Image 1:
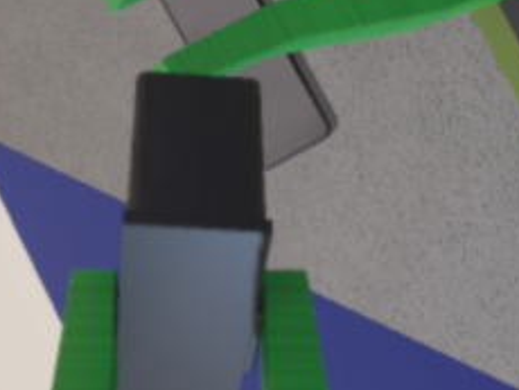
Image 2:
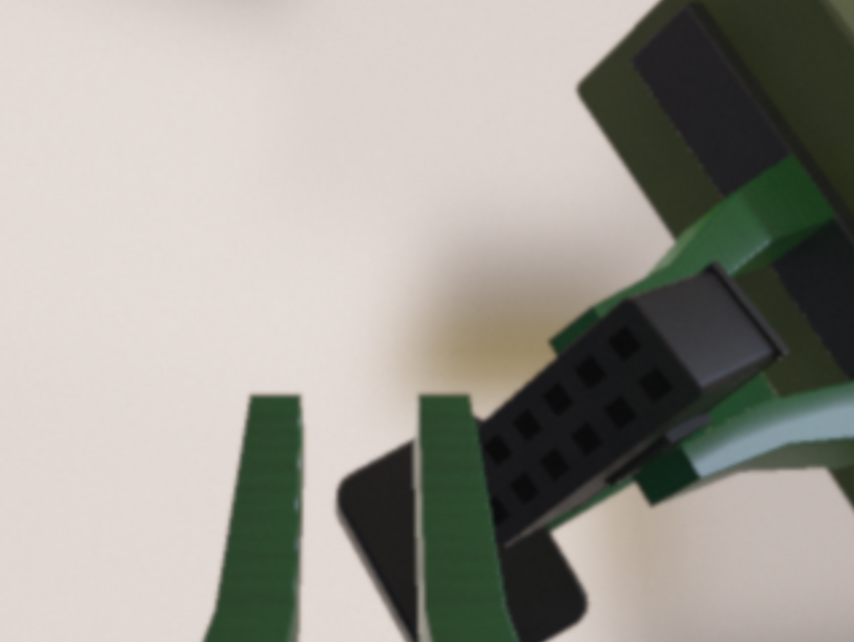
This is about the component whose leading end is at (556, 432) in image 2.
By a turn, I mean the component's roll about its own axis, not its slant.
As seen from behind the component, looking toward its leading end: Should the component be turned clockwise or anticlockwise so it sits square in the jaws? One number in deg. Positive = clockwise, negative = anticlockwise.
-4
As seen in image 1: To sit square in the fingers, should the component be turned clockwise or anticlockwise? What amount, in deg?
anticlockwise, 4°
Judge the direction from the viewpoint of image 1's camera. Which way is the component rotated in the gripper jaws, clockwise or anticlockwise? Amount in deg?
clockwise, 4°
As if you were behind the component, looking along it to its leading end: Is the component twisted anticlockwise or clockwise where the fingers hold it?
clockwise
